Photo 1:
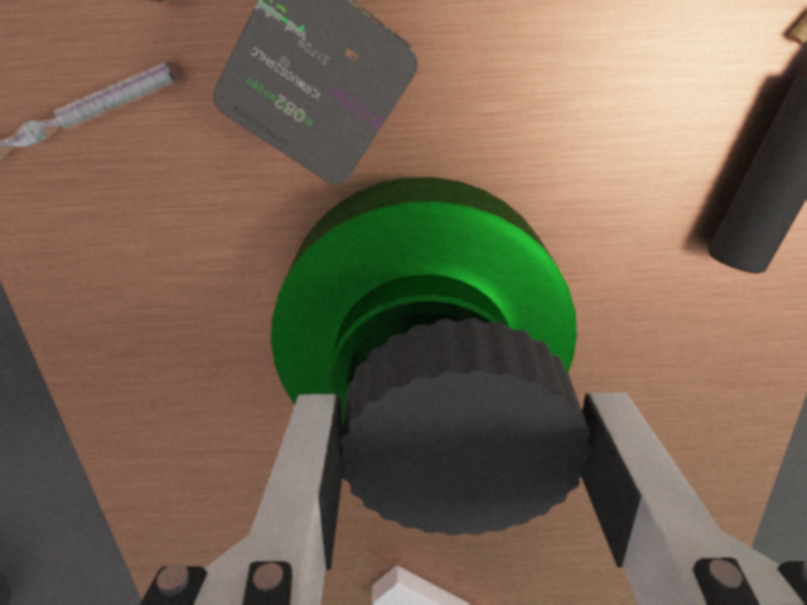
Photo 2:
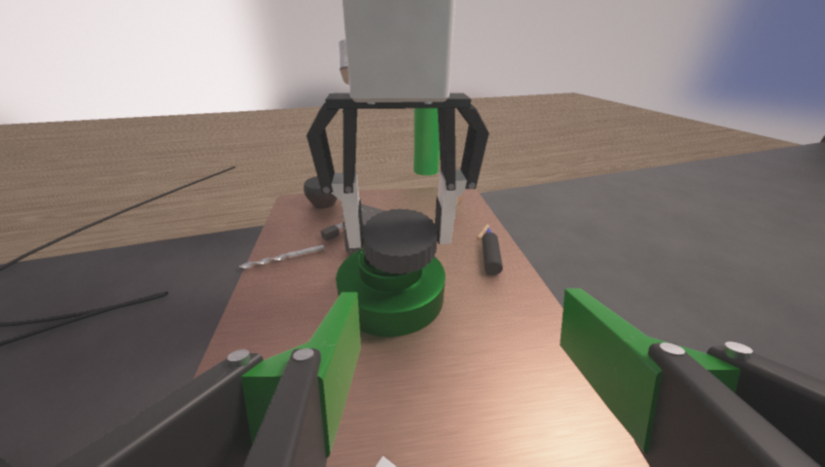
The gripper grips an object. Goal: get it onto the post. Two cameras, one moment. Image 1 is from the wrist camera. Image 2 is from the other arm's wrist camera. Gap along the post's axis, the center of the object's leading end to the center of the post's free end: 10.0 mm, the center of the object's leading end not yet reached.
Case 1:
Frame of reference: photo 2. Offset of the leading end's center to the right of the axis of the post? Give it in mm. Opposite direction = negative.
8.3
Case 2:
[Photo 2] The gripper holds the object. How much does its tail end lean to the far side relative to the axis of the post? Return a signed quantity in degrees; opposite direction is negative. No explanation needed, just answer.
-7.4
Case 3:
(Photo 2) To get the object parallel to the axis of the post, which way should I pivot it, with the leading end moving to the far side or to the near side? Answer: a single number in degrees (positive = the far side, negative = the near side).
-7.4
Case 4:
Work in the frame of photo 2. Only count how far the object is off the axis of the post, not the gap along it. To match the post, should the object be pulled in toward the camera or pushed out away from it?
Pushed out
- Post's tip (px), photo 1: (426, 382)
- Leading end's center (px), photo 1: (458, 408)
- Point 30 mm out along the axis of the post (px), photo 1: (431, 459)
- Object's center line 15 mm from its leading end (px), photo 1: (462, 453)
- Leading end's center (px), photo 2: (400, 247)
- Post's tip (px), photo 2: (390, 256)
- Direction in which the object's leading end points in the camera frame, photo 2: [-0.01, 0.77, 0.64]
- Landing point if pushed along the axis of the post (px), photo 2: (400, 257)
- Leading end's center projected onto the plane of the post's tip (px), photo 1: (455, 385)
